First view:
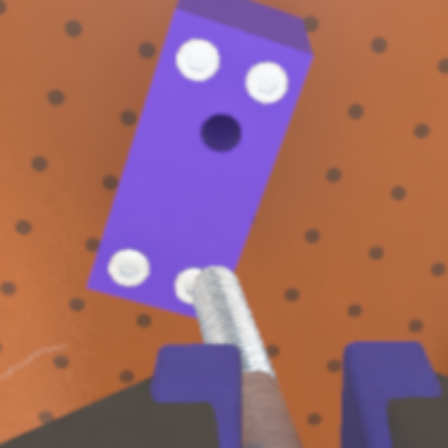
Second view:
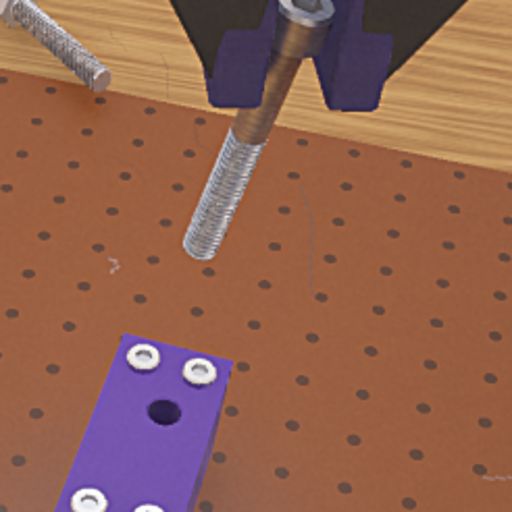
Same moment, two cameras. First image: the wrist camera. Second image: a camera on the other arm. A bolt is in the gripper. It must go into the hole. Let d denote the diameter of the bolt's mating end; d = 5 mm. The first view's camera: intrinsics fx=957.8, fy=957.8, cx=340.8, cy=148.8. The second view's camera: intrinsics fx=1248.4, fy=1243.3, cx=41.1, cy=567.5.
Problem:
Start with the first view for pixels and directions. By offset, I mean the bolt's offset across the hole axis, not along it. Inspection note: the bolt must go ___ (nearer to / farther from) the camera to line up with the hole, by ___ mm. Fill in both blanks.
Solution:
Nearer to, 4 mm
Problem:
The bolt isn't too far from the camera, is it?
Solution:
Yes, it is.
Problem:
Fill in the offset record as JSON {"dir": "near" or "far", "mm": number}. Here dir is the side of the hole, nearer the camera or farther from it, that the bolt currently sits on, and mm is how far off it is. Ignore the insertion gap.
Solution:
{"dir": "far", "mm": 4}
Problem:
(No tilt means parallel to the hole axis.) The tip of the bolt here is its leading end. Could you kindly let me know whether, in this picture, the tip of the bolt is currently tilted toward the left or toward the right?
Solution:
The tip is tilted toward the left.
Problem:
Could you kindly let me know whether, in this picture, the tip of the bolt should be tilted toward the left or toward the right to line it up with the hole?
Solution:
The tip should be tilted toward the right.
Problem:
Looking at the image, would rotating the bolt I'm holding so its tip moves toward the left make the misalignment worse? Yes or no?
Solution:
Yes
